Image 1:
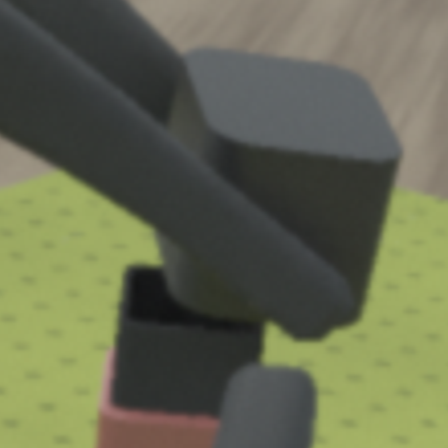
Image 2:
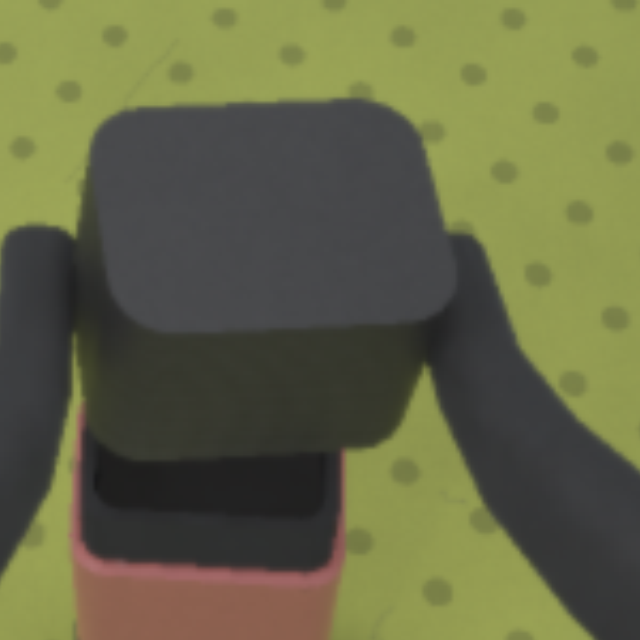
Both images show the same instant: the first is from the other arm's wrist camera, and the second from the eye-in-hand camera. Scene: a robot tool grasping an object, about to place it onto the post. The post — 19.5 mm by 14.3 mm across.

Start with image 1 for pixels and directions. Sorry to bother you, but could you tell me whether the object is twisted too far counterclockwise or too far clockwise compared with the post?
Counterclockwise
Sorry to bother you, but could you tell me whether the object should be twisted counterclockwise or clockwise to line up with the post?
Clockwise
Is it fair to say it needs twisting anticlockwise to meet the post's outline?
No
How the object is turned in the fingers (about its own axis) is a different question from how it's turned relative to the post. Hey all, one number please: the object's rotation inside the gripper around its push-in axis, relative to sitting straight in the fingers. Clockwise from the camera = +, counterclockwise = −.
-7°
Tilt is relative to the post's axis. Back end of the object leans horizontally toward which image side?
Right
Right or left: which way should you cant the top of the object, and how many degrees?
Left, 6 degrees
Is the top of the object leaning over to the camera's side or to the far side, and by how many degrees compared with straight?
To the camera's side, 6 degrees.
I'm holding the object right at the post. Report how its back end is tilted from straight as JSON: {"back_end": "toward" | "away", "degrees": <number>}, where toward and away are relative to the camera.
{"back_end": "toward", "degrees": 6}
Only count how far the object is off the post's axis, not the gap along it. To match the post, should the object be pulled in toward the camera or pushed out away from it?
Pushed out
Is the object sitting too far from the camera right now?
No
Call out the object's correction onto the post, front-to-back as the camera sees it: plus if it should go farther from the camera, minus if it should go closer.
+1 mm
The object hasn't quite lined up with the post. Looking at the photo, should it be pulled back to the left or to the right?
It should be pulled back to the left.
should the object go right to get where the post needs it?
no
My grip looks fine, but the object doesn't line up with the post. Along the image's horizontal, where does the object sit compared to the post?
To the right of it.
